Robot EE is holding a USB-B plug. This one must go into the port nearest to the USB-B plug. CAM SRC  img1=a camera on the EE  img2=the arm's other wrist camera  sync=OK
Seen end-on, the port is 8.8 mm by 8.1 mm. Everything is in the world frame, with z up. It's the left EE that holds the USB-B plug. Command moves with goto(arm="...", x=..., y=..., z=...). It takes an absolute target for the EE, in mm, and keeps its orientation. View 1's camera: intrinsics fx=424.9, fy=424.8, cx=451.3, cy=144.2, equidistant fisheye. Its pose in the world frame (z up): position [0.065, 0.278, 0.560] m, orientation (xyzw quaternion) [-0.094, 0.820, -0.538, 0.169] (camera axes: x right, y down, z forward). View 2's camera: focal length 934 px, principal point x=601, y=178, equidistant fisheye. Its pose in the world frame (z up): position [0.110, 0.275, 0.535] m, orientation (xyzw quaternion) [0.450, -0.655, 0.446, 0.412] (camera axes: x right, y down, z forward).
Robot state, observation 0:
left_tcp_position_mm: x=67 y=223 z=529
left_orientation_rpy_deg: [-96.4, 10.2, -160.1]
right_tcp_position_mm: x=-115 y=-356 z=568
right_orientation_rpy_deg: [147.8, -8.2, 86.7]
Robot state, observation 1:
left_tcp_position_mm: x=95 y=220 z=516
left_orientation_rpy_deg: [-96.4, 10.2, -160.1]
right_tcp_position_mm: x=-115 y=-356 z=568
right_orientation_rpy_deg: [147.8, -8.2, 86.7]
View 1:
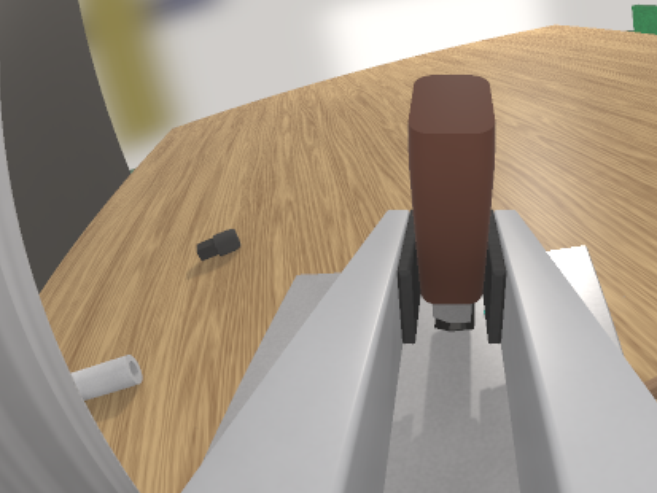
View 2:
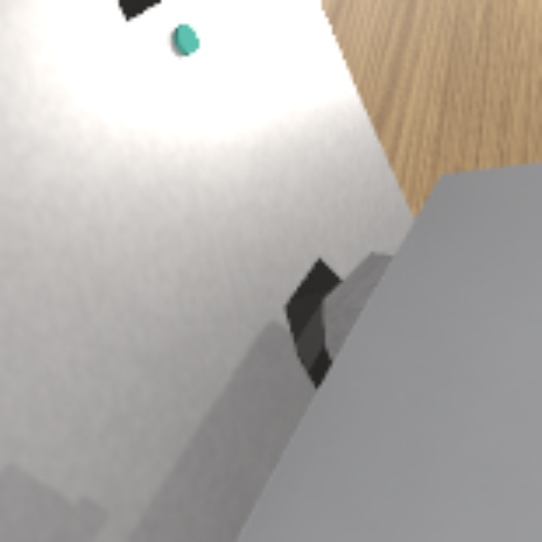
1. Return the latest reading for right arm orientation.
[147.8, -8.2, 86.7]

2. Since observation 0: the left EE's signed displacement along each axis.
x=28 y=-3 z=-13
